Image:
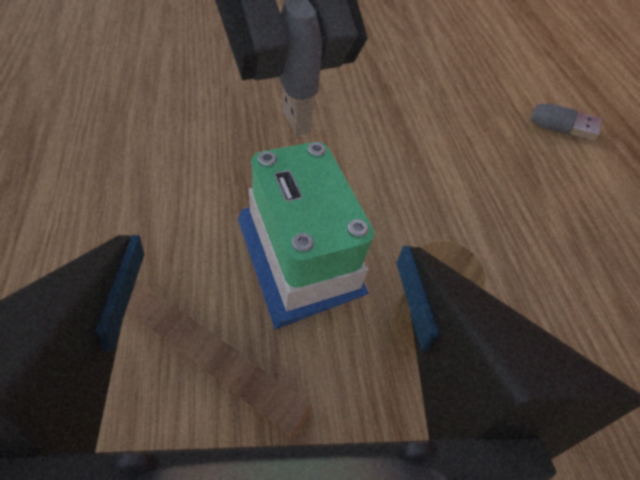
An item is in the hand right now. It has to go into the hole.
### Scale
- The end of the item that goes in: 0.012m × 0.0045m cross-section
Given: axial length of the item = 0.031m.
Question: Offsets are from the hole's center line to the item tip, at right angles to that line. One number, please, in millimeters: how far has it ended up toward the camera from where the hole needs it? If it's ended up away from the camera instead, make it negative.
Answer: +3.3 mm
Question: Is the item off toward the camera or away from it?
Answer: toward
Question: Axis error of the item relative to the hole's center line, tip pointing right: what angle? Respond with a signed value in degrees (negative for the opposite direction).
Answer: 2
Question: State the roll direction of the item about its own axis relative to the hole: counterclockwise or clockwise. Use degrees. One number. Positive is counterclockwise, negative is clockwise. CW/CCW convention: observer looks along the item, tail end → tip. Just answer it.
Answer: 0
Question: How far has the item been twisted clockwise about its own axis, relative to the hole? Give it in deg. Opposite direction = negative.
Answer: 0
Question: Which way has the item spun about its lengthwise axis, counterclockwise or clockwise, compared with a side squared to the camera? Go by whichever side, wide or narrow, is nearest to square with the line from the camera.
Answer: counterclockwise
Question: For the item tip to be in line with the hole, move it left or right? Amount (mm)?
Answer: 1.2 mm left
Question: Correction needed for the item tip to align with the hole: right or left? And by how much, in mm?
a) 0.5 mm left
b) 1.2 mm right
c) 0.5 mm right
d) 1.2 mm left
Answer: d
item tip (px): [296, 121]
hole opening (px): [288, 185]
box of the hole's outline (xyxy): [275, 171, 301, 200]
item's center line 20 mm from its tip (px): [298, 54]
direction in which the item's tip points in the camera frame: [-0.07, 0.55, 0.83]
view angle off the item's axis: 50°
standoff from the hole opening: 30.8 mm
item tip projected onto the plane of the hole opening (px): [291, 192]
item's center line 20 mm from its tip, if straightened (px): [301, 53]
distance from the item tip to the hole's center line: 3.5 mm
